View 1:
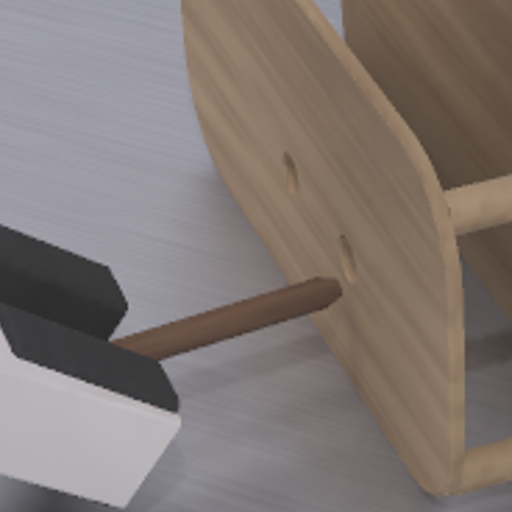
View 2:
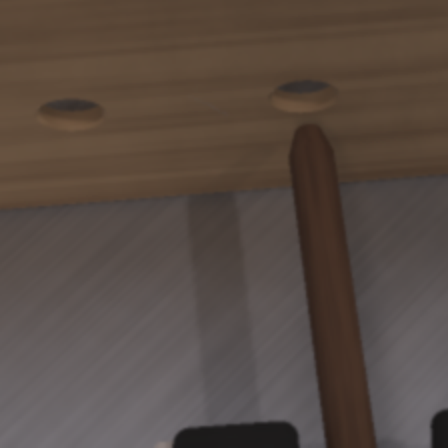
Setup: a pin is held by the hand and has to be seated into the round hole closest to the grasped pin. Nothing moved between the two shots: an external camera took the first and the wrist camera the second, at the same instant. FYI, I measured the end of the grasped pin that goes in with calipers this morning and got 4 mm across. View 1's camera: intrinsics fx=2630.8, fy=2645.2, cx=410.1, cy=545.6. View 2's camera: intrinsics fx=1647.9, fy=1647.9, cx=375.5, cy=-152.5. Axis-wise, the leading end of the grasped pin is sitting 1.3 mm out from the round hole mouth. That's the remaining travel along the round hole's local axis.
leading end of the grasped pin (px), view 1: (338, 287)
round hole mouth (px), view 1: (347, 259)
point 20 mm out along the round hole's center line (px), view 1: (192, 297)
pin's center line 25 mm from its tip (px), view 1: (151, 345)
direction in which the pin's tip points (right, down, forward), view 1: [0.89, -0.31, 0.32]
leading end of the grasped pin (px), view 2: (307, 129)
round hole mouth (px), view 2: (304, 96)
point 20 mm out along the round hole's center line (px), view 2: (315, 322)
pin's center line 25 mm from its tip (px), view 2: (346, 413)
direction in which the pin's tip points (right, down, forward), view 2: [-0.15, -0.82, 0.56]
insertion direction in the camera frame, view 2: [-0.07, -0.82, 0.57]
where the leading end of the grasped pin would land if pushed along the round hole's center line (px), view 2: (307, 115)
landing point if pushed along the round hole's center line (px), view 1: (348, 285)
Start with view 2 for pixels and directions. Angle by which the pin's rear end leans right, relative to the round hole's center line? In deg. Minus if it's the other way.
5
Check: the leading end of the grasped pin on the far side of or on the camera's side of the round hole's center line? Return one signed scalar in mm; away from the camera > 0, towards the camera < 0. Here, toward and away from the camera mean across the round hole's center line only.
3.9
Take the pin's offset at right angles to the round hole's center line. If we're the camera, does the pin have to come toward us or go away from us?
toward us
